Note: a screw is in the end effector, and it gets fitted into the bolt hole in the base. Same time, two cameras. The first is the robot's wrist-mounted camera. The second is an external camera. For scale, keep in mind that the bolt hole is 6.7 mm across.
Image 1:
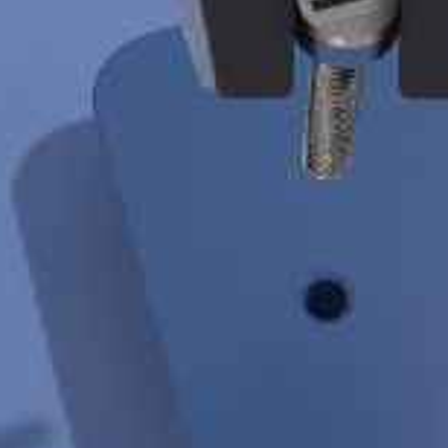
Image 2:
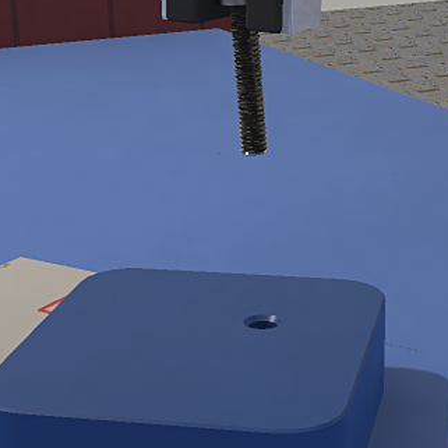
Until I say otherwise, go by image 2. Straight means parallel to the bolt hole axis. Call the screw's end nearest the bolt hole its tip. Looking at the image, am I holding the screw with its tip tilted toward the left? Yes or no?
No
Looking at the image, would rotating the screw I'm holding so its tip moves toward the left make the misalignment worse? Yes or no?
No
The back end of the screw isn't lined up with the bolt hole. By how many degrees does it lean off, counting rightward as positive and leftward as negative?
-3°
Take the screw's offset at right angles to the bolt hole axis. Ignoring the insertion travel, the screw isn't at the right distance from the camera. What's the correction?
Move it farther from the camera.
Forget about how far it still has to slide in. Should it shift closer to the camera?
No
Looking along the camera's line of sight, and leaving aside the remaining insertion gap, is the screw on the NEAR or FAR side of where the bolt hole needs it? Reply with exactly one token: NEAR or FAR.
NEAR
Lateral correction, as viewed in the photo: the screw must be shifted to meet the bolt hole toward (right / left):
Right
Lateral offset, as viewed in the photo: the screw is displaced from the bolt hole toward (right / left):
Left
